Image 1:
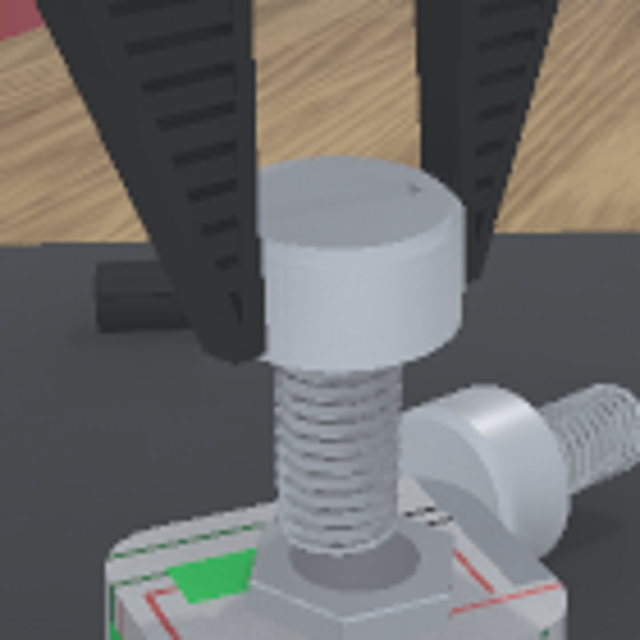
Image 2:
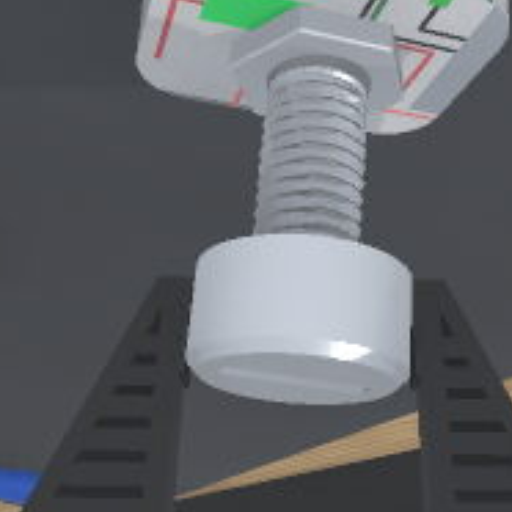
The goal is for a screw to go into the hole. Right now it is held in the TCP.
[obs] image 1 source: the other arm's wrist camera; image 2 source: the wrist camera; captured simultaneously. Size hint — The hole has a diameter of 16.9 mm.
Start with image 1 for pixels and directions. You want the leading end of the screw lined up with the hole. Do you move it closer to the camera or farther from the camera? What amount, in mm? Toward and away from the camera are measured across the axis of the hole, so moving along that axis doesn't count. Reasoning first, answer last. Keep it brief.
Image 1: tip at [338, 524], hole at [354, 556]
Image 2: tip at [317, 92], hole at [318, 85]
Let g be the gap along the axis, d the offset away from image 1's camera, and s the offset to the right in image 1
s ≈ -2.3 mm
In image 1 it looks 4.0 mm out along the axis: 0.84 g + 0.54 d = 4.0
In image 2 it looks 1.2 mm out along the axis: 0.84 g - 0.38 d + 0.38 s = 1.2
Solving: g = 3.4 mm, d = 2.1 mm
Answer: closer, 2.1 mm

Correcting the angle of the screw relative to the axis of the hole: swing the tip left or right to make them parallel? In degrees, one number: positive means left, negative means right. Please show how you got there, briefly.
Tip at [338, 524]
30 mm back along its center line: [338, 317]
If it were straight, that would be at [348, 314]
The difference has a component of 9.6 px left
At about 8.16 px/mm, that's 9.6 / 8.16 = 1.2 mm
Its back end leans asin(1.2 / 30) = 2° that way, so its tip points right
Answer: 2

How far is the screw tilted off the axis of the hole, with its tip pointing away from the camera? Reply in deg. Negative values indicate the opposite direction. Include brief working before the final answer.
If it were straight, the screw would be seen about 58° from end-on
It's seen about 57° from end-on
Its back end leans 58 - 57 = 1° closer to the camera, so its tip points farther from the camera
Answer: 1

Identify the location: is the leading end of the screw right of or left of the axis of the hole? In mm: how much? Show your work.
Tip at [338, 524], hole at [354, 556]
Gap along the axis ≈ 3.4 mm
Pushed straight in, it lands at [336, 546]
Its miss has a component of 18.2 px left
Scale that way ≈ 7.77 px/mm
Offset = 18.2 / 7.77 = 2.3 mm
Answer: left, 2.3 mm
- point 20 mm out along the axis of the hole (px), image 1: [361, 419]
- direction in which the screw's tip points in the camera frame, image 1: [-0.04, 0.90, 0.42]
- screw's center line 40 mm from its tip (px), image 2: [299, 340]
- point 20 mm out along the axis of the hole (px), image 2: [316, 198]
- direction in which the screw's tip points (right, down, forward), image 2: [0.07, -0.92, 0.38]
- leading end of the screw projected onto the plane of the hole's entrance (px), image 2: [317, 74]

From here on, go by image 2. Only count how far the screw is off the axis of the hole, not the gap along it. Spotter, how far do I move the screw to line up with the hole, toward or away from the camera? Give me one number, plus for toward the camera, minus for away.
-3.1 mm
